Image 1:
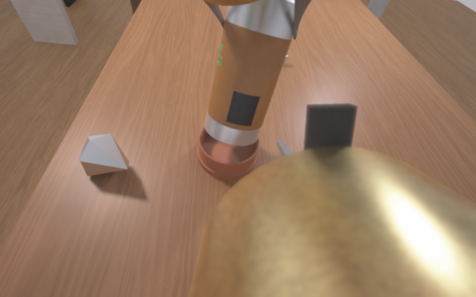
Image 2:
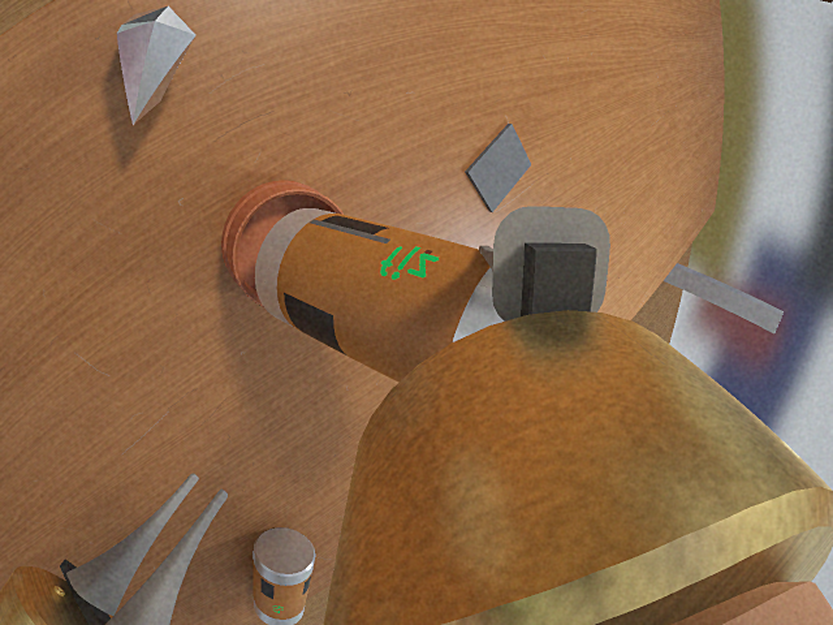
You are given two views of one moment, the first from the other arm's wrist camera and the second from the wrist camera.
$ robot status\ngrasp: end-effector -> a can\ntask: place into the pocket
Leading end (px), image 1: [231, 131]
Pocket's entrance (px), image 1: [229, 139]
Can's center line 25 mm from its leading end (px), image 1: [236, 113]
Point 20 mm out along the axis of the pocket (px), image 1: [231, 128]
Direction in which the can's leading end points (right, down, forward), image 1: [-0.25, 0.82, 0.52]
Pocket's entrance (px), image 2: [295, 253]
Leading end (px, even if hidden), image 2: [300, 264]
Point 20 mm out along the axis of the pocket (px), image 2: [306, 262]
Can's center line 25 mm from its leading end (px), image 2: [331, 276]
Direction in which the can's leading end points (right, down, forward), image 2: [-0.82, -0.32, 0.47]
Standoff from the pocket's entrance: 17.6 mm
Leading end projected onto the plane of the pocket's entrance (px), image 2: [291, 256]
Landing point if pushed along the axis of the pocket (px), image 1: [229, 141]

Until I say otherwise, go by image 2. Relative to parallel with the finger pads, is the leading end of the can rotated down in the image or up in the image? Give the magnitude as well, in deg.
9° up

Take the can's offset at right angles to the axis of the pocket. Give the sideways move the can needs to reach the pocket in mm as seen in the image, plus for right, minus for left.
+2.9 mm

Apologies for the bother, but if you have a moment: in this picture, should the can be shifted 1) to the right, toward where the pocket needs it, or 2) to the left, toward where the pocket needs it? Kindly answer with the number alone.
1

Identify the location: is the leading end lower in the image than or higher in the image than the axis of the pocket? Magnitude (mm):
1.2 mm lower

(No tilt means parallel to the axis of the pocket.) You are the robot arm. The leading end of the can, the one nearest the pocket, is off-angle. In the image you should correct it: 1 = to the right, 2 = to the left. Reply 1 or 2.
1
